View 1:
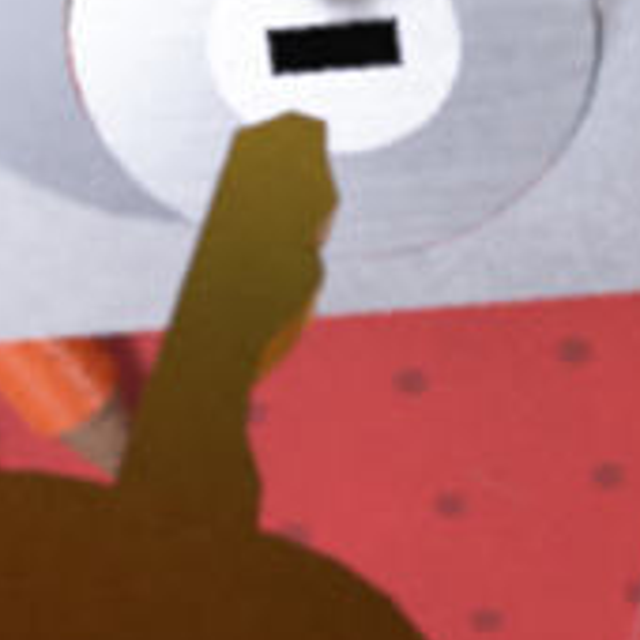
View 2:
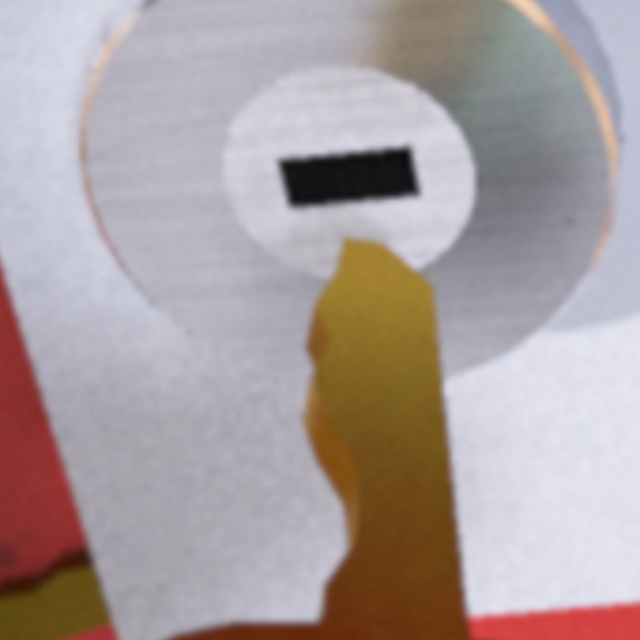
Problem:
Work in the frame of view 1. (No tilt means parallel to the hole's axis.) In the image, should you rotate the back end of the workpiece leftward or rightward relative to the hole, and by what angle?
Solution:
Rightward, 7.7°
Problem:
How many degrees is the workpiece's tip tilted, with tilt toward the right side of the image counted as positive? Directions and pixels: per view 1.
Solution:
7.7°
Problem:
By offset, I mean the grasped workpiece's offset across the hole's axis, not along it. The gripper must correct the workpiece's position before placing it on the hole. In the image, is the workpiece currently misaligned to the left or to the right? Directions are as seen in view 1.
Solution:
To the left
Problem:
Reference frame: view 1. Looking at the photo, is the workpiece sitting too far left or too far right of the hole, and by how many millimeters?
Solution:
Too far left, 1.2 mm
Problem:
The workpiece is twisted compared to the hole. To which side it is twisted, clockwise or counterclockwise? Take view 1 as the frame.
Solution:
Clockwise
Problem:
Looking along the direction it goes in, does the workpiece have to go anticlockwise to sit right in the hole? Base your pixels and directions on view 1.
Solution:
Yes
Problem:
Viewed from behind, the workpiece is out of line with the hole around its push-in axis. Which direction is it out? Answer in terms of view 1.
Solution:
Clockwise
